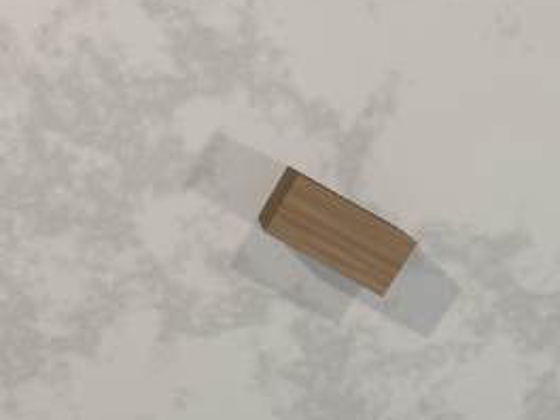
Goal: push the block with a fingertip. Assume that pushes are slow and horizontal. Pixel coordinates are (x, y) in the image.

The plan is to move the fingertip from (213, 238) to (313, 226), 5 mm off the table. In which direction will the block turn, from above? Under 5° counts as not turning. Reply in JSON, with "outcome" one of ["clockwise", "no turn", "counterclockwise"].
{"outcome": "clockwise"}
